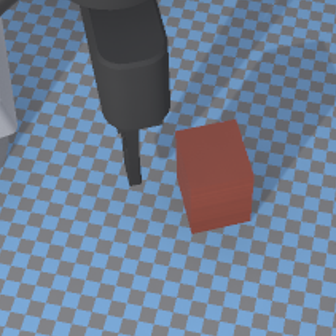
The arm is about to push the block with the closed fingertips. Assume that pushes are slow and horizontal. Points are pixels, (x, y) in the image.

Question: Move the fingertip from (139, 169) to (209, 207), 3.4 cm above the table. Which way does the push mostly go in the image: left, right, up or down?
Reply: right

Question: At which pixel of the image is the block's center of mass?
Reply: (213, 177)

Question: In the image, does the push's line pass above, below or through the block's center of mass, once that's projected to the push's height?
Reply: Below it

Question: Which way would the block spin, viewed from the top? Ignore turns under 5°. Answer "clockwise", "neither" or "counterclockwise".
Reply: counterclockwise
